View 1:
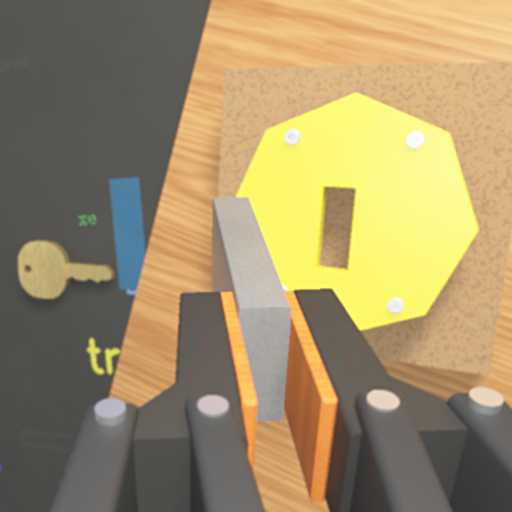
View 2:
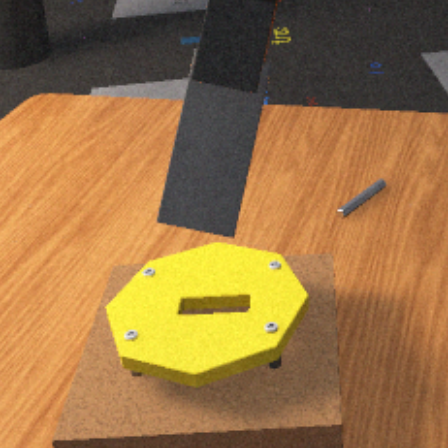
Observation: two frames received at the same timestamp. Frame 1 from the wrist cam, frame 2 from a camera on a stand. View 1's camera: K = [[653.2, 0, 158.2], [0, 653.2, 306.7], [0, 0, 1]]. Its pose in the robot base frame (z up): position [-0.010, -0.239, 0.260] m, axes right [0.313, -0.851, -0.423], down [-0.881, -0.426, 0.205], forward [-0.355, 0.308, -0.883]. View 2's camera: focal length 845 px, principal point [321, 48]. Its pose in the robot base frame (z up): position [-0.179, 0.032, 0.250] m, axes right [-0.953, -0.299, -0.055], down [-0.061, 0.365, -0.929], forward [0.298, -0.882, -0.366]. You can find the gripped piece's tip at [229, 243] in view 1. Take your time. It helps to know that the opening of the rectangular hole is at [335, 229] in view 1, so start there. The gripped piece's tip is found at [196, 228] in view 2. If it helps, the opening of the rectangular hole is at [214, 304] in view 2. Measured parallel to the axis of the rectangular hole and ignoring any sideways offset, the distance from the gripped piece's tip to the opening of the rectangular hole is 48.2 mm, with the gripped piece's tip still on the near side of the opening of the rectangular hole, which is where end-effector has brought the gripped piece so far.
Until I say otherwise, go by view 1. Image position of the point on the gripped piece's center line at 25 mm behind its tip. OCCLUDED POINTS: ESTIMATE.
[240, 284]
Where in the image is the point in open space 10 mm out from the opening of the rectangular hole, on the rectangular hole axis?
[329, 233]
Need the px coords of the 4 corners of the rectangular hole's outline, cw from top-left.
[323, 186], [355, 188], [347, 272], [315, 269]
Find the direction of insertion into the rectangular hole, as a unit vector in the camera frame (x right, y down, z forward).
[0.42, -0.21, 0.88]
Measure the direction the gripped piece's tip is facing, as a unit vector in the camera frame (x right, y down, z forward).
[-0.01, -0.49, 0.87]
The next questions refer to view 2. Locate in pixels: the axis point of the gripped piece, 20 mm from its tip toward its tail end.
[208, 171]
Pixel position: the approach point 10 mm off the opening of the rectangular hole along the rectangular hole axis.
[212, 282]
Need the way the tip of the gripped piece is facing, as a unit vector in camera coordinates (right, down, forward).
[-0.21, 0.98, -0.08]
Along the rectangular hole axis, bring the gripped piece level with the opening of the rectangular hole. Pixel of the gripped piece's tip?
[210, 339]
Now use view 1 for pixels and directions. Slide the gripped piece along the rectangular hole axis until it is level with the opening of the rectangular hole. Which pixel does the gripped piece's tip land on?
[275, 226]
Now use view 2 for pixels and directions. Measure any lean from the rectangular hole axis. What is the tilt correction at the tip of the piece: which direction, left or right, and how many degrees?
Right, 20°
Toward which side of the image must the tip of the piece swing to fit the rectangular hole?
Right
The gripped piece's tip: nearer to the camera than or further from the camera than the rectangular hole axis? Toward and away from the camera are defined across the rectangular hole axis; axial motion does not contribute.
nearer
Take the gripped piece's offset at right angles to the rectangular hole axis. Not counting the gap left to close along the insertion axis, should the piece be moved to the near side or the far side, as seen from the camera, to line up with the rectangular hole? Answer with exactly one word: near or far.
far
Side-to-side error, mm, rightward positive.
-3.2 mm
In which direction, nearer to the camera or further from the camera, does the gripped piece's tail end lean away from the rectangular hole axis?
further
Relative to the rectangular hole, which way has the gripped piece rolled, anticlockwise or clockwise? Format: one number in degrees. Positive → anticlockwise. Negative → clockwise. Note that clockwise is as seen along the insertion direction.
0
